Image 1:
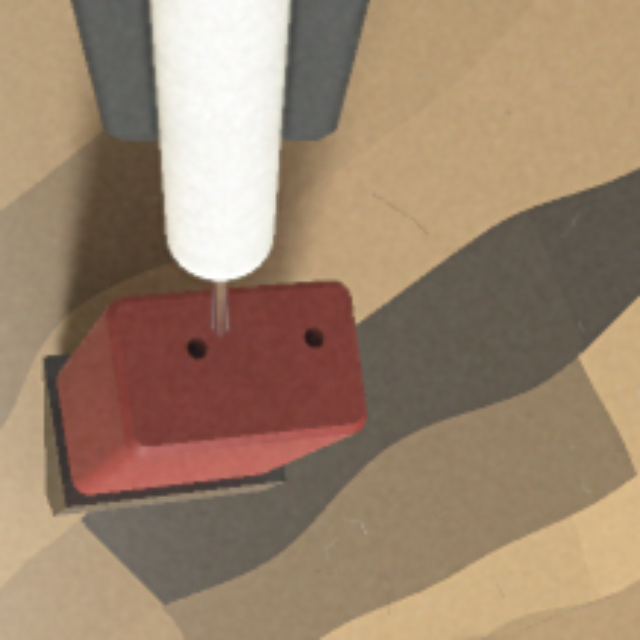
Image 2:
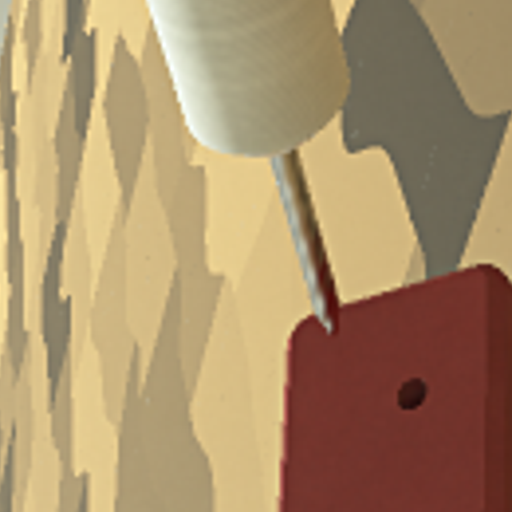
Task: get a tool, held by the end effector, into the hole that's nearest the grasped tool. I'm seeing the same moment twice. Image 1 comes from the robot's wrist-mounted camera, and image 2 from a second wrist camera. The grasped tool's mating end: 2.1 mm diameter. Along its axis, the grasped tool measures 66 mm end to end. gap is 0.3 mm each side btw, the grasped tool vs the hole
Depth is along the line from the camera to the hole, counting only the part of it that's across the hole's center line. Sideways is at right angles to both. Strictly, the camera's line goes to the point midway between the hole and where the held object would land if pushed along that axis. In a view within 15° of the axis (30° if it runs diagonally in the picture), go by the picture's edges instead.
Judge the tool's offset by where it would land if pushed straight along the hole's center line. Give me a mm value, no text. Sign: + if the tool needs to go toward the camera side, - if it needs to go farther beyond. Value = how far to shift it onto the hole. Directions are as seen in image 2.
1

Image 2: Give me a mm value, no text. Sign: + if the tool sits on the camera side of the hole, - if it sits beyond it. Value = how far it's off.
-1

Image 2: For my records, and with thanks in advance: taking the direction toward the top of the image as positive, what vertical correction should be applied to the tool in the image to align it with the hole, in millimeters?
+1 mm

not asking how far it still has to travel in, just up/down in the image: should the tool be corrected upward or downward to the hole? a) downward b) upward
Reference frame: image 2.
b

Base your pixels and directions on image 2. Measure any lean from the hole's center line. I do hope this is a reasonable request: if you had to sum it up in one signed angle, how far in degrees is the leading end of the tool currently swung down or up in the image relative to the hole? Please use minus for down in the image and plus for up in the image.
-22°

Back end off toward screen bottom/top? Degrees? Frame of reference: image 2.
Toward screen top, 22°
